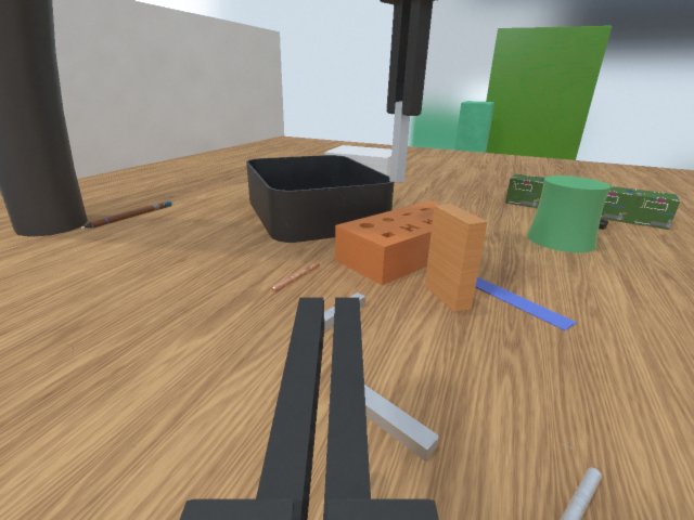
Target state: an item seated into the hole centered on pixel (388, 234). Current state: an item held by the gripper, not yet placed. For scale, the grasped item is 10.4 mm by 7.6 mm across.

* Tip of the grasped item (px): (397,182)
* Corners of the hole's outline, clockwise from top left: (379,234), (389,231), (396,234), (387,237)
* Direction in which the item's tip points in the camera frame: [-0.05, 0.96, 0.27]
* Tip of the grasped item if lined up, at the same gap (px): (392,185)
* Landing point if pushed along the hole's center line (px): (393,230)
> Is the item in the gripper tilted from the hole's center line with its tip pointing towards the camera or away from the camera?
Towards
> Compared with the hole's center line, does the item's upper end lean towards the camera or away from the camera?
Away
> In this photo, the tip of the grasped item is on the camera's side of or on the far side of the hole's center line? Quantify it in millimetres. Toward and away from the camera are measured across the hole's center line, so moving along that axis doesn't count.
Hard to tell from this view: somewhere between 8 mm to the far side and 20 mm to the far side. I'd look again from closer, or from another side.
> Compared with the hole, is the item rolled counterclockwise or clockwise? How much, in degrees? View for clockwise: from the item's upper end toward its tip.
Can't tell exactly from this view: probably between 13 degrees clockwise and 29 degrees counterclockwise. A closer look or another angle would help.
